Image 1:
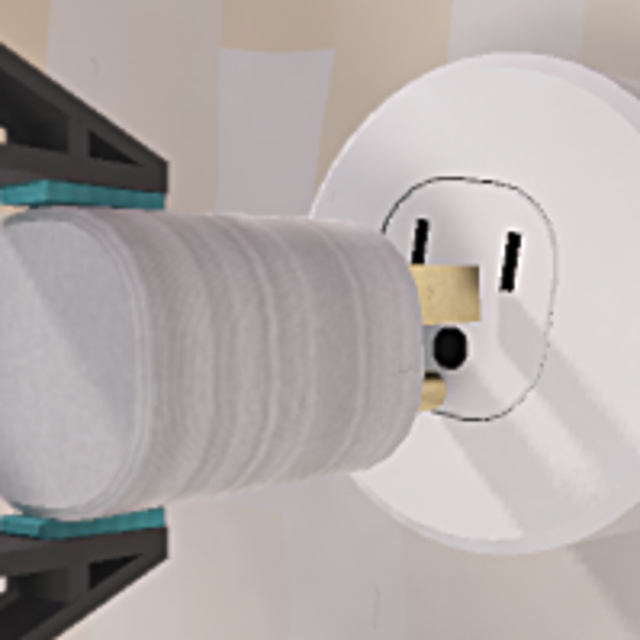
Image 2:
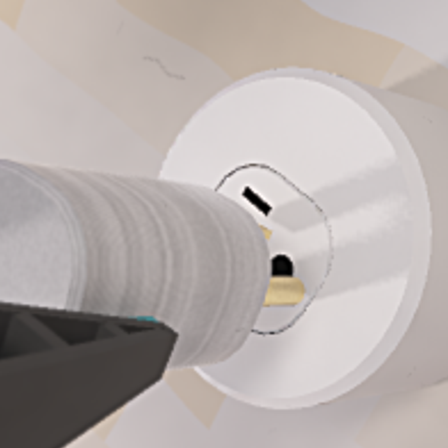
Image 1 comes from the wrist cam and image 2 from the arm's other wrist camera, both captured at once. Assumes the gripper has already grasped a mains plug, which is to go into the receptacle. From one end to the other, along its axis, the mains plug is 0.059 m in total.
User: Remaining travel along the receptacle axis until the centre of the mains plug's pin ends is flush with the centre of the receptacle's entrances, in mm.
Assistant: 1.8 mm
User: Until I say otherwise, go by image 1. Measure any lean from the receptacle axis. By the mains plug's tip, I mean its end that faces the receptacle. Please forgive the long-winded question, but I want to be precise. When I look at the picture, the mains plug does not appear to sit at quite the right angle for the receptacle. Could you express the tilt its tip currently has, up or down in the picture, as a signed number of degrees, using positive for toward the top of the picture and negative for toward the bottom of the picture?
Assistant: +1.9°
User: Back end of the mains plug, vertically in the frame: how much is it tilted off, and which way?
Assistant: 1.9°, down
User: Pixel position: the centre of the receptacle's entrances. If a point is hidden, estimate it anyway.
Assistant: (457, 298)
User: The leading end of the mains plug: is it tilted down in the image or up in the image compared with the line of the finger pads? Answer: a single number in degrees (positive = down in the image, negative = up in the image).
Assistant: -2.7
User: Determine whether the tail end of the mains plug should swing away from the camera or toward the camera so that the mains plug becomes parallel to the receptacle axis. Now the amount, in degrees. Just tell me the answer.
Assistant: 0.8° away
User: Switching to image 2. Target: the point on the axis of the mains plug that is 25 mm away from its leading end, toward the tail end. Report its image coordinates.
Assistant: (172, 273)
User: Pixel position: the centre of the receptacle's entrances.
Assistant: (257, 248)
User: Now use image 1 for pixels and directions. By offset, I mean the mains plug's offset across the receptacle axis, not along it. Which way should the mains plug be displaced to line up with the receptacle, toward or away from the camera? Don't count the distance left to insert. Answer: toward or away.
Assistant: toward
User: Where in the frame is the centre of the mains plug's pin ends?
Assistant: (430, 339)
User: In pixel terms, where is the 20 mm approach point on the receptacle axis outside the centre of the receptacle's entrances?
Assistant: (350, 294)
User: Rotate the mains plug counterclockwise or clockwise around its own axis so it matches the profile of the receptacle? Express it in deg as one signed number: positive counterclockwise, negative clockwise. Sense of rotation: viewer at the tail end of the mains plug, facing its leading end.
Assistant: -10.5
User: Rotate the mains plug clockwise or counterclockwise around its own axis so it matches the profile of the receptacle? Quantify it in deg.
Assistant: 10.5° clockwise
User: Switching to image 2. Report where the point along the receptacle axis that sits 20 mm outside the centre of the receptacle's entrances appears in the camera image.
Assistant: (181, 245)
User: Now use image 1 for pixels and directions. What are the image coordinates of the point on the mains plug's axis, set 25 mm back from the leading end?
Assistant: (292, 348)
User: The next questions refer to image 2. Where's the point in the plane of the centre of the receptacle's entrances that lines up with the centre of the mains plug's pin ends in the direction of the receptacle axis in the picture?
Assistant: (272, 275)
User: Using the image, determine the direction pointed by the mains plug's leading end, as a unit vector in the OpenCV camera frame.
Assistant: [0.63, 0.00, 0.77]
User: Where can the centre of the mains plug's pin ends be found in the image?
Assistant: (266, 275)
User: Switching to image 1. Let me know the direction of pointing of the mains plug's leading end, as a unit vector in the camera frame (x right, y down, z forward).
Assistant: [0.66, -0.05, 0.75]
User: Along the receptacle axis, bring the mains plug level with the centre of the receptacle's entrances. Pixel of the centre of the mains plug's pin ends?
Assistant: (439, 339)
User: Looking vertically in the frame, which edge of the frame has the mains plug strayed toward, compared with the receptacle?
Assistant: The bottom edge
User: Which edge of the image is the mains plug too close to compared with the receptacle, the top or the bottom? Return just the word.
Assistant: bottom
